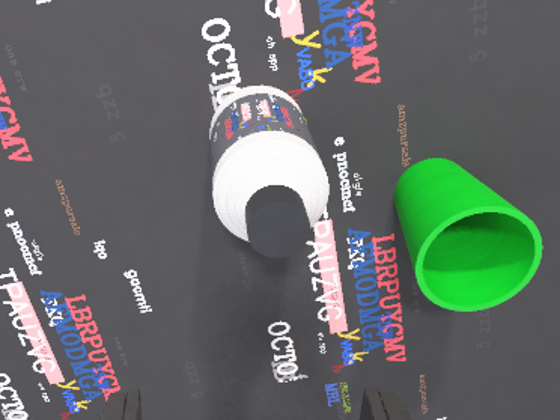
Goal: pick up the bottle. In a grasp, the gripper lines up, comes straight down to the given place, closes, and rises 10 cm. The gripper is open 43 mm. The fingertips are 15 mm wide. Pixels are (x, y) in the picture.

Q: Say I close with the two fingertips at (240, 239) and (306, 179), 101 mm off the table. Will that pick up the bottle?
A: Yes.
